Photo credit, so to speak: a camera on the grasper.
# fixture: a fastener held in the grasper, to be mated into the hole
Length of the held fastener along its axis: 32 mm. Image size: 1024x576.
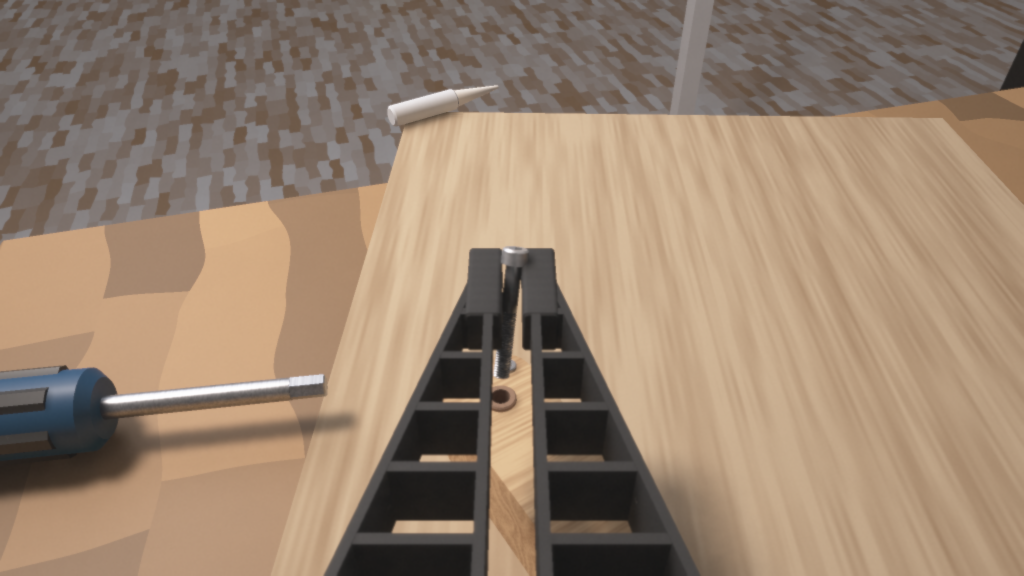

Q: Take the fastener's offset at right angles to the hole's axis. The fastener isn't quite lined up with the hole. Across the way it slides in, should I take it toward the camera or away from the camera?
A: away
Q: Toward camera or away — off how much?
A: 7.2 mm toward the camera.
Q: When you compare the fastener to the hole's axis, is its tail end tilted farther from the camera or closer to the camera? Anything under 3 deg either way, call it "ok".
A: farther
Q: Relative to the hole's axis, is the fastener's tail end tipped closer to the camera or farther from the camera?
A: farther
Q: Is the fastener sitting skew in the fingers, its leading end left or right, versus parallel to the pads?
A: left
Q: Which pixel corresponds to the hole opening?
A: (500, 396)
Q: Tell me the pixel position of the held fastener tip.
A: (501, 376)
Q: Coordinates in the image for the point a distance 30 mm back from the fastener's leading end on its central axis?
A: (515, 255)
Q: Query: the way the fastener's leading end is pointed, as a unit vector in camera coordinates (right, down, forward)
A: [-0.11, 0.96, 0.26]
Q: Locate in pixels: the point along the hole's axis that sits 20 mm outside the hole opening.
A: (499, 342)
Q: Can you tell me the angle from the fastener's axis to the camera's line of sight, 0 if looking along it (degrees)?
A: 68 deg
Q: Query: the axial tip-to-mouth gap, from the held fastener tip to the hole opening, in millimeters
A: 15.5 mm
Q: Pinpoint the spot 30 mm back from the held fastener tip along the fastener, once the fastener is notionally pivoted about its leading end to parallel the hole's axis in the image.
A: (500, 281)
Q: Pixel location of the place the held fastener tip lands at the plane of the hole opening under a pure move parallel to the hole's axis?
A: (502, 417)
